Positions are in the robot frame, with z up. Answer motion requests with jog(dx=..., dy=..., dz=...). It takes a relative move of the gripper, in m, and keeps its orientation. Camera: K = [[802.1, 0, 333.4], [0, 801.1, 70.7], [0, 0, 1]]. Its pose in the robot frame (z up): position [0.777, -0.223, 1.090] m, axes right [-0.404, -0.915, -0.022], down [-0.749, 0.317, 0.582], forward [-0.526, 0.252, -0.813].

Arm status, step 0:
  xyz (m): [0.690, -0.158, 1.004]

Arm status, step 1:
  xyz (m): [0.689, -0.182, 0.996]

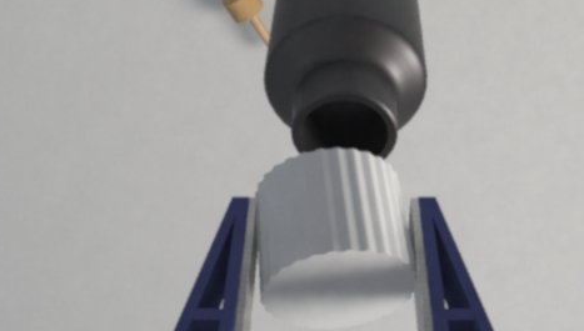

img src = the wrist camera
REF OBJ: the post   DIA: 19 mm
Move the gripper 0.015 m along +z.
jog(dx=0.000, dy=0.000, dz=0.015)
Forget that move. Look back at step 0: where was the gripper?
[0.690, -0.158, 1.004]
